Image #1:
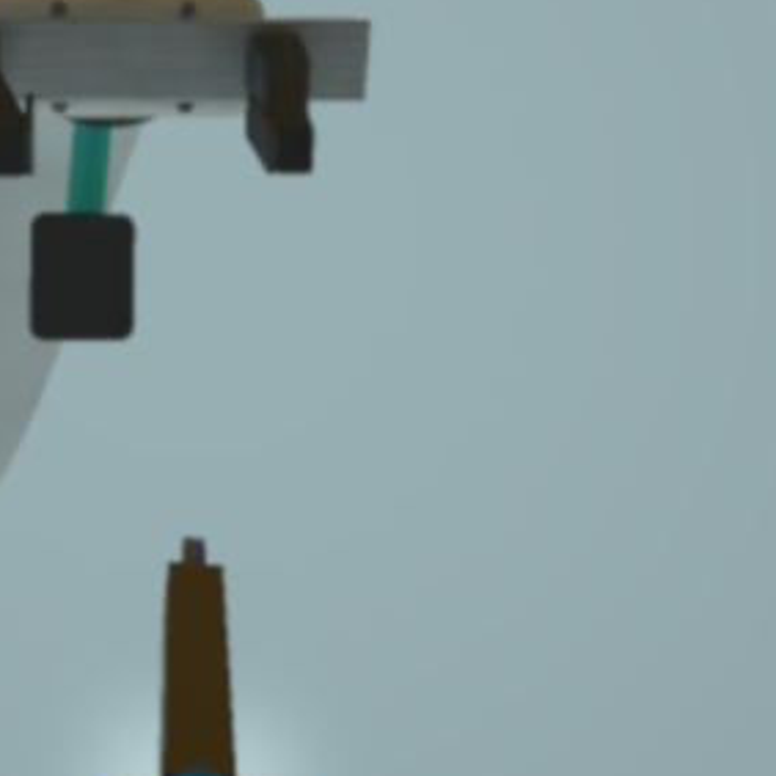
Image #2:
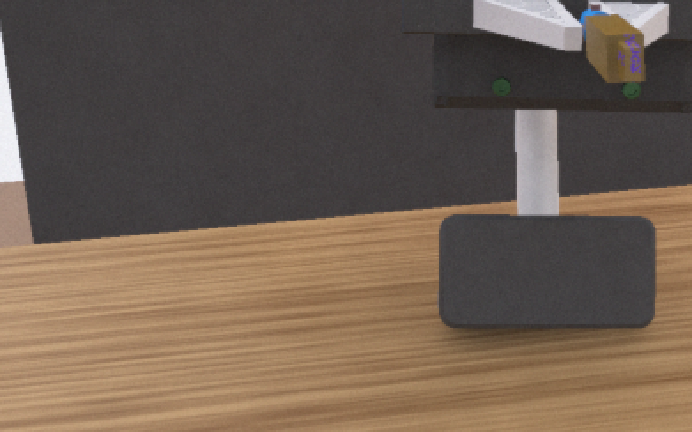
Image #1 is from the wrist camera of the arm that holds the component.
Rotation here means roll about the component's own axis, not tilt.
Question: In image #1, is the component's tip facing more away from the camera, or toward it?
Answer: away
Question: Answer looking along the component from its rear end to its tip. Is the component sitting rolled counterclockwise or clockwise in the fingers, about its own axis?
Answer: clockwise
